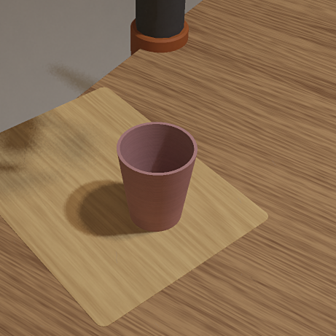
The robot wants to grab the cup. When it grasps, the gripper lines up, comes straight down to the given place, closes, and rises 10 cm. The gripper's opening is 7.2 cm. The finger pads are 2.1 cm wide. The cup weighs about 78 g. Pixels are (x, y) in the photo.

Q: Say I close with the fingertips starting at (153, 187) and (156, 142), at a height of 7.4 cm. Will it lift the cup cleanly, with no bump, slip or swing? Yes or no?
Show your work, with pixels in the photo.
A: Way in: a finger hits the cup at (165, 124).
Answer: No
